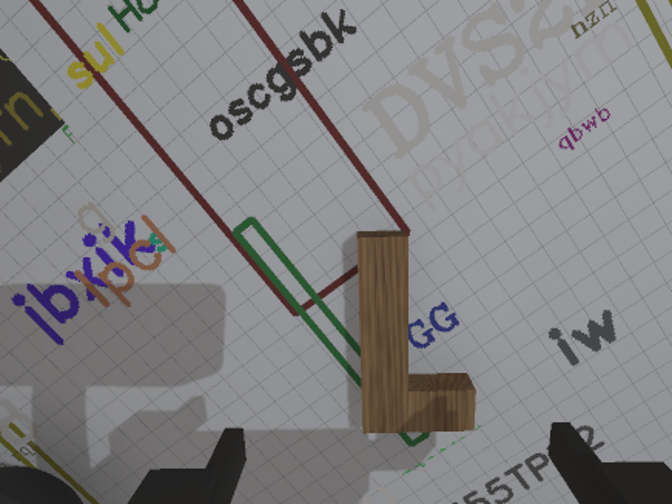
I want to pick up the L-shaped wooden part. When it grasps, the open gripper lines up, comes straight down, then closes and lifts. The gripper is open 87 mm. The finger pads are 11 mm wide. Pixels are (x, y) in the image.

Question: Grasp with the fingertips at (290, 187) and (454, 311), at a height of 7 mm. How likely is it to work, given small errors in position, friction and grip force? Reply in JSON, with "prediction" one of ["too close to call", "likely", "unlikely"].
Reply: {"prediction": "too close to call"}
